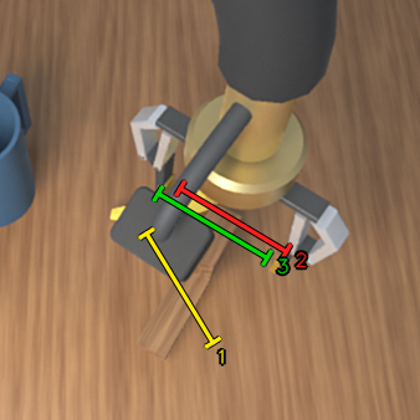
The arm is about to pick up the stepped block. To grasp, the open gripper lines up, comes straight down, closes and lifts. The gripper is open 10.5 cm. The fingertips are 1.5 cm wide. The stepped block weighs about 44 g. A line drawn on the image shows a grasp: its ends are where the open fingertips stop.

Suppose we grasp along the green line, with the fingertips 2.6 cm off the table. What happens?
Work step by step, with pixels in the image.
Open fingertips: (158, 193) and (267, 257)
Way in: clear.
The fingers overlap it by 1.6 cm from their tips.
Width at the pads: 2.7 cm
Once gripped, the pads press on it head-on.
Weight: about 44 g
Center of mass: (201, 261), 2.9 cm horizontally from the middle of where it's gripped
The pads can hold that.
Answer: It's held firmly, and lifts cleanly.
